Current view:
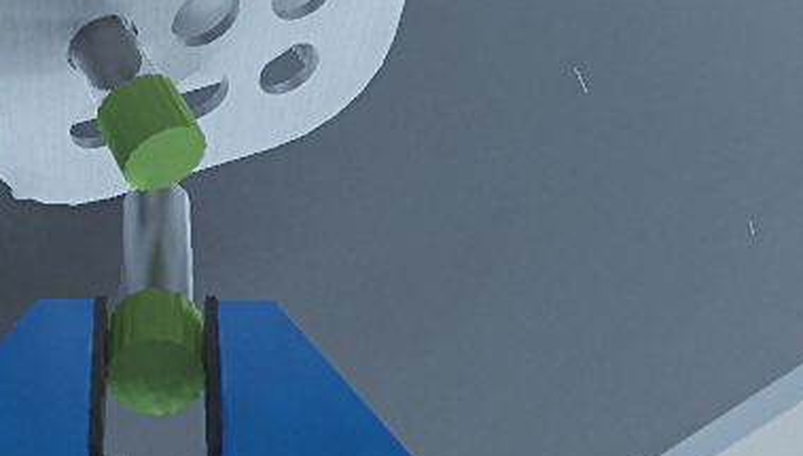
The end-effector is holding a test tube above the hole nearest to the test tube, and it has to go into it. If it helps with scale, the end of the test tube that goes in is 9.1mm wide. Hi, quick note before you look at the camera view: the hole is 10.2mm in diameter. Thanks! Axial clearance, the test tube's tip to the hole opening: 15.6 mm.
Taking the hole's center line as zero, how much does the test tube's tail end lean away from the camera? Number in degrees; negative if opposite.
-27

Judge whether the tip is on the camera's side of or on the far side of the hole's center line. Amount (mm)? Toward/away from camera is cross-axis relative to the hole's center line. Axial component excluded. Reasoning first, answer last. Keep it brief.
Tip at (156, 201), hole at (102, 123)
Gap along the axis ≈ 15.6 mm
Pushed straight in, it lands at (114, 122)
Its miss has a component of 5.1 px away from the camera
Scale that way ≈ 4.36 px/mm
Offset = 5.1 / 4.36 = 1.2 mm
Final answer: 1.2 mm to the far side
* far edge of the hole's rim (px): (113, 142)
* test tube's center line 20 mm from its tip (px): (156, 285)
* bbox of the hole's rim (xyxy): [70, 97, 134, 148]
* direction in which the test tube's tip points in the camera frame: [0.00, -0.60, 0.80]
